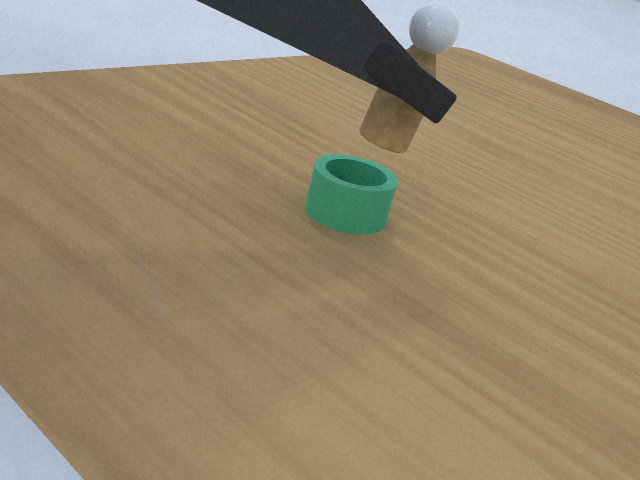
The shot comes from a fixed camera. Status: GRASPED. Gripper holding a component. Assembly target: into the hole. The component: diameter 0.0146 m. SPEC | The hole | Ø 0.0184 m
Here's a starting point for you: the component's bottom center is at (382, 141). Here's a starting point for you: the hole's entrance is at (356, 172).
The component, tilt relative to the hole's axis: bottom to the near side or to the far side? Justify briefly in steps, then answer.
If it were straight, the component would be seen about 71° from end-on
It's seen about 75° from end-on
Its upper end leans 75 - 71 = 4° to the far side, so its bottom points to the near side
=> Near side
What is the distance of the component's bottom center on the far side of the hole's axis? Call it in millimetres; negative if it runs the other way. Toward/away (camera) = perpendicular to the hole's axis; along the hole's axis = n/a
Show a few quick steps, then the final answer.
Bottom at (382, 141), hole at (356, 172)
Gap along the axis ≈ 12.6 mm
Pushed straight in, it lands at (371, 182)
Its miss has a component of 6.2 px to the near side
Scale that way ≈ 1.29 px/mm
Offset = 6.2 / 1.29 = 4.8 mm
=> -4.8
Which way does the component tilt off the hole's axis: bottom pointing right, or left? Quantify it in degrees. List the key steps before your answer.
Bottom at (382, 141)
30 mm back along its center line: (428, 40)
If it were straight, that would be at (410, 35)
The difference has a component of 19.1 px right
At about 3.83 px/mm, that's 19.1 / 3.83 = 5.0 mm
Its upper end leans asin(5.0 / 30) = 10° that way, so its bottom points left
=> 10° left
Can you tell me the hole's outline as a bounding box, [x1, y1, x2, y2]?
[325, 158, 387, 186]
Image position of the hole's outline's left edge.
(325, 164)
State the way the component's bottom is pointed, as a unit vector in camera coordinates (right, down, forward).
[-0.37, 0.84, 0.39]
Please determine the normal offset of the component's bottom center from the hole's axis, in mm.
6.9
